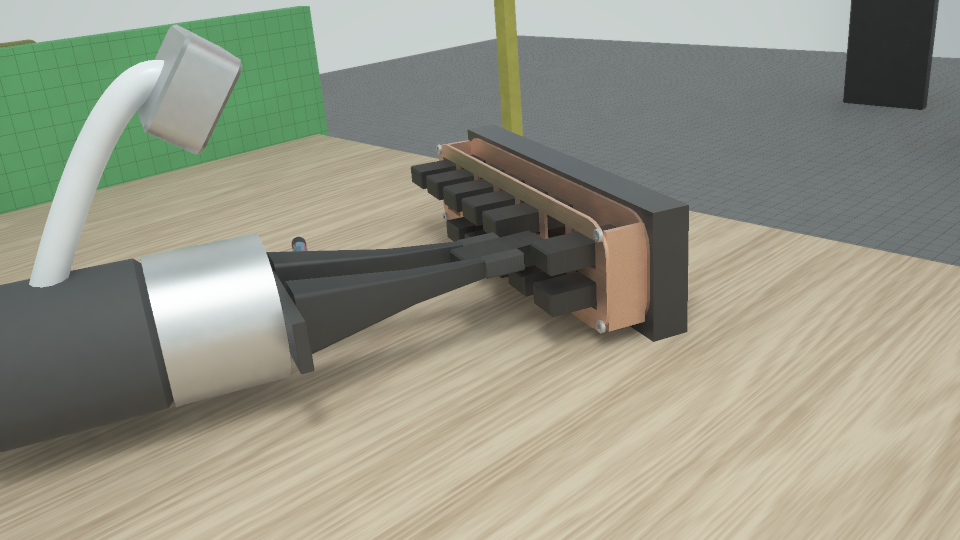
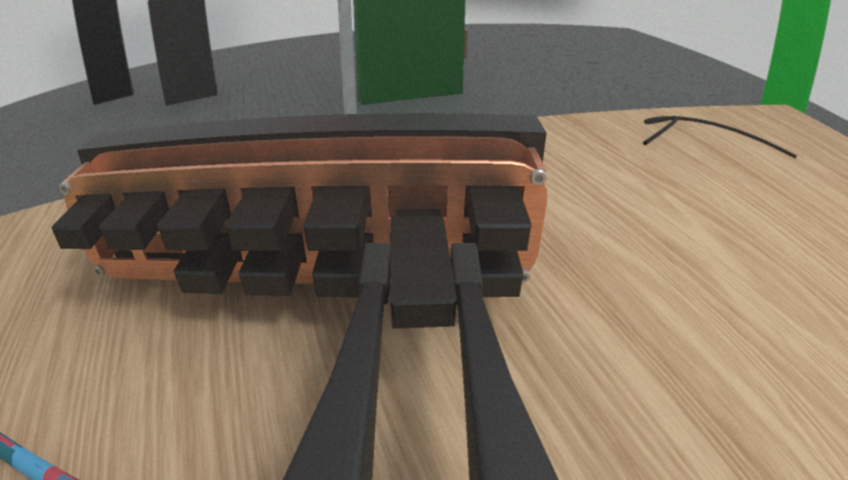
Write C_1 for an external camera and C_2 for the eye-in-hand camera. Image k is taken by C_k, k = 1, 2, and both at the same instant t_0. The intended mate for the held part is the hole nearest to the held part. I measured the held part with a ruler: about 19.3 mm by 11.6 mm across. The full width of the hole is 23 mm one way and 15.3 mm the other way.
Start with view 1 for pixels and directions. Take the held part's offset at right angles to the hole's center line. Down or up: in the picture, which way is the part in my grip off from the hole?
down
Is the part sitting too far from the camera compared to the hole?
Yes
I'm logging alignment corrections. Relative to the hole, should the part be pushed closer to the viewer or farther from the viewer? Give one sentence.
It should be pushed closer to the viewer.
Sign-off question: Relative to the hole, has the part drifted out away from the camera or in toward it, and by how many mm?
Out away from the camera, 2 mm
